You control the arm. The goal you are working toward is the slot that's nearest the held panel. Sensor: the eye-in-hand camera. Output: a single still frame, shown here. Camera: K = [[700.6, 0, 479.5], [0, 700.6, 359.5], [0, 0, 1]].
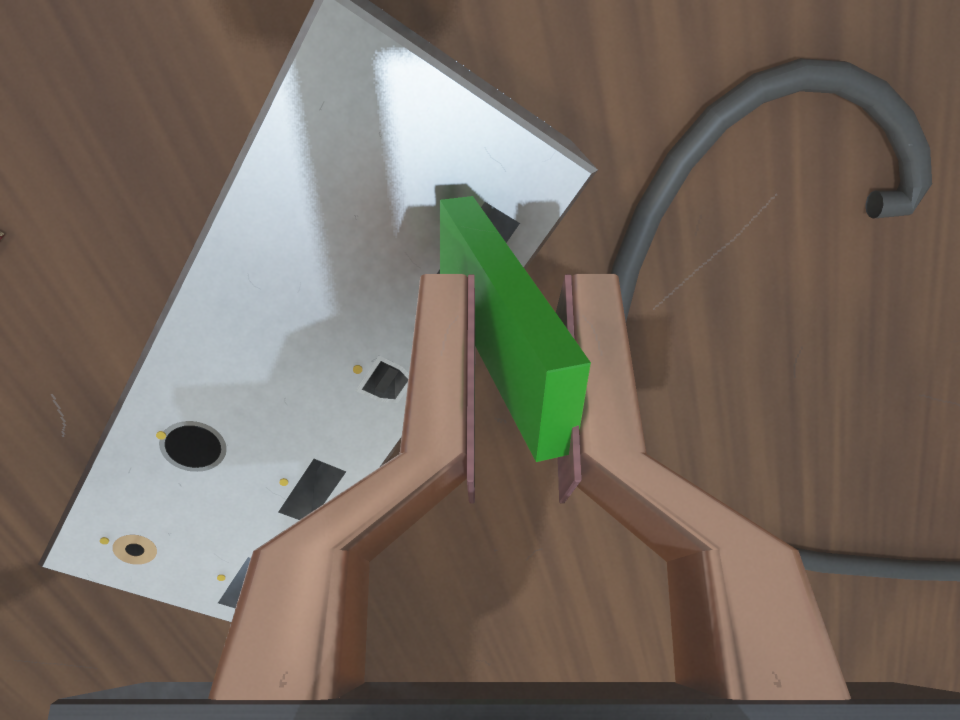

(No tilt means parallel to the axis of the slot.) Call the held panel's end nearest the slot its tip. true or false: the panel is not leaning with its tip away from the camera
true

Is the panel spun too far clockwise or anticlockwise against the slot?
anticlockwise

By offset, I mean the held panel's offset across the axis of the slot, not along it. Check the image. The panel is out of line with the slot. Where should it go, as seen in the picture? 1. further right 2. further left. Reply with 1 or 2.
1

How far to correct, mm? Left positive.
-3 mm

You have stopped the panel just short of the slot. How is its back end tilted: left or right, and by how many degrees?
Right, 9°

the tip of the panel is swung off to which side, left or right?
left

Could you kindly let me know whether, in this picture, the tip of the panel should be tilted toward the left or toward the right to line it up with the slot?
The tip should be tilted toward the right.

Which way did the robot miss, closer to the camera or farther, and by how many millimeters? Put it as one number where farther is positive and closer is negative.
-7 mm

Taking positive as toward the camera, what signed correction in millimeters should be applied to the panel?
-7 mm

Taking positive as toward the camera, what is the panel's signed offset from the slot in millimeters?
+7 mm
